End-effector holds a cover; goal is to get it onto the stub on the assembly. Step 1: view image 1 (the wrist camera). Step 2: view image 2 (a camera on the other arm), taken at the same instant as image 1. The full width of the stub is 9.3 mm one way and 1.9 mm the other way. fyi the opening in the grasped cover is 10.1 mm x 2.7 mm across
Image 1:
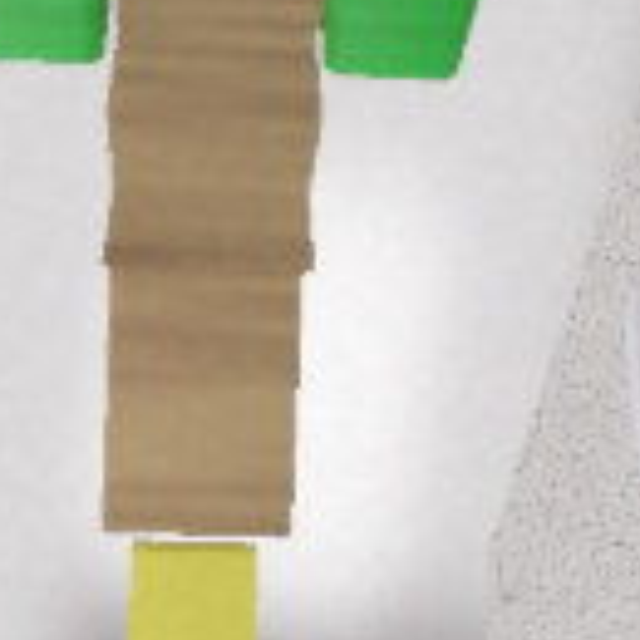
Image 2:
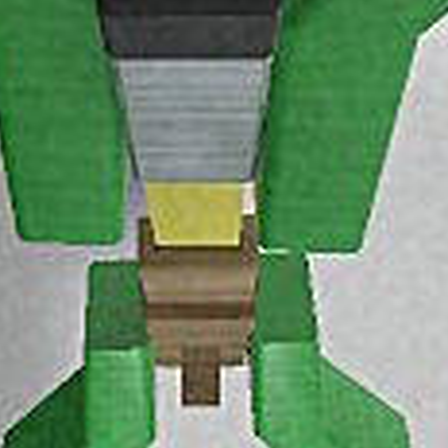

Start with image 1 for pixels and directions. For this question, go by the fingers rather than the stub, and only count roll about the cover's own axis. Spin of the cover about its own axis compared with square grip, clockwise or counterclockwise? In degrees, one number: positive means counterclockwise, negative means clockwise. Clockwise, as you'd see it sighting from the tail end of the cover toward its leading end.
2
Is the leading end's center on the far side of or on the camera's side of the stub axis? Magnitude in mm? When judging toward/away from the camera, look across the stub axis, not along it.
0 mm
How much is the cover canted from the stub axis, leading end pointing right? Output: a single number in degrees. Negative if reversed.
0
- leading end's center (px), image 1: (195, 528)
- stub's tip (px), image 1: (195, 542)
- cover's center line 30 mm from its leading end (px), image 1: (211, 115)
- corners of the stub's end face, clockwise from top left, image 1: (132, 538), (256, 541), (258, 546), (132, 543)
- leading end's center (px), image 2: (197, 242)
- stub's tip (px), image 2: (197, 238)
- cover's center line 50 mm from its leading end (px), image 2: (200, 320)
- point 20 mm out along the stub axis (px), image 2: (198, 276)
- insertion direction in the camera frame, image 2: [0.00, -0.04, -1.00]
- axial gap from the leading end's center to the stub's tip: 1 mm
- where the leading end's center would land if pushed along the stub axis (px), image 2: (197, 239)
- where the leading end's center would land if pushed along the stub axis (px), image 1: (195, 542)
